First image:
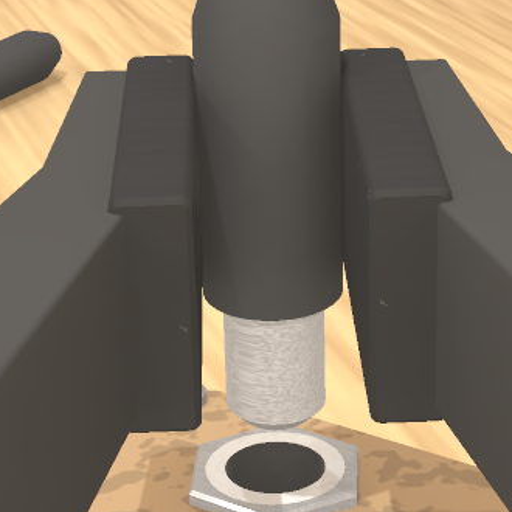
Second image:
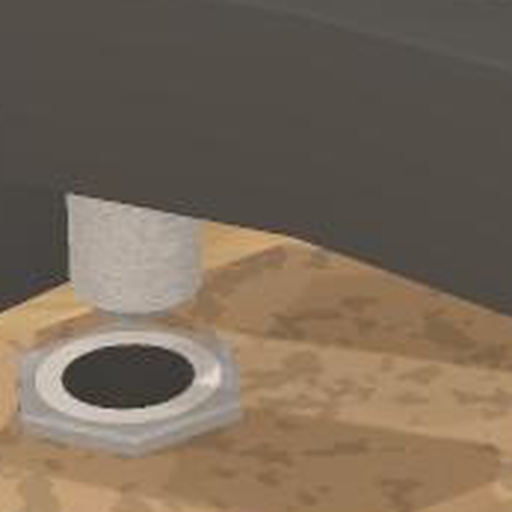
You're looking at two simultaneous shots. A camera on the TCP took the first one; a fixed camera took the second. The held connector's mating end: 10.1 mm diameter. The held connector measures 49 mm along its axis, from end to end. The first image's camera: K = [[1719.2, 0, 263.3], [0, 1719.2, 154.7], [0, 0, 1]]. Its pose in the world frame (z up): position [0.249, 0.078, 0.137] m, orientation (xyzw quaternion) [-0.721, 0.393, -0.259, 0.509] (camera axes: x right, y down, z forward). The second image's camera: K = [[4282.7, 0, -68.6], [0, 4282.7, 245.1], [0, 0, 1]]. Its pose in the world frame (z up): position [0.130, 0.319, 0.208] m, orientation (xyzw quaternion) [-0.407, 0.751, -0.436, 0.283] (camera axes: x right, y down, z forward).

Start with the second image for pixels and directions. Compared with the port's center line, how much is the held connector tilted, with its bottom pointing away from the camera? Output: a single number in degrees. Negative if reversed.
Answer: 0
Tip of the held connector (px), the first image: (276, 412)
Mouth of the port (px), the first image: (275, 467)
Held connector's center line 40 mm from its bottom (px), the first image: (266, 39)
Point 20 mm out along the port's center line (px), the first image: (270, 292)
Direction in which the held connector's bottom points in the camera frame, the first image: [0.03, 0.93, 0.37]
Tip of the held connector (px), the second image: (136, 298)
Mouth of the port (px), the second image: (128, 376)
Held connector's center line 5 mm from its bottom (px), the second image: (134, 240)
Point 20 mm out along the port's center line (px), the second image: (114, 146)
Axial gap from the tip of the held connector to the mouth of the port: 0.70 cm
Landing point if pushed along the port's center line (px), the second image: (141, 376)
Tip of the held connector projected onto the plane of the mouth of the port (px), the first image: (277, 472)
